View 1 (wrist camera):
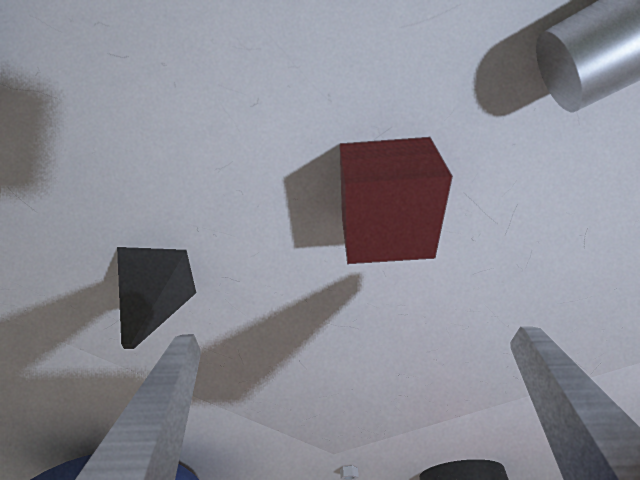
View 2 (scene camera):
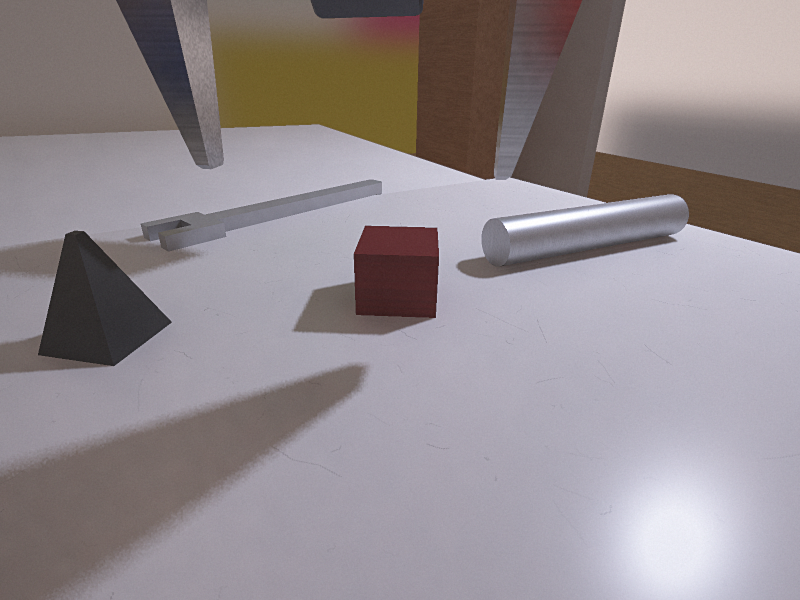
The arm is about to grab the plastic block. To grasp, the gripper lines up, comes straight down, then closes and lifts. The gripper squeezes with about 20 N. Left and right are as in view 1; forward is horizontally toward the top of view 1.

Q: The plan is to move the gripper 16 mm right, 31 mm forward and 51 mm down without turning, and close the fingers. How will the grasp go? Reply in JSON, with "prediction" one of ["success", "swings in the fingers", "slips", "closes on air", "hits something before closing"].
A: {"prediction": "success"}
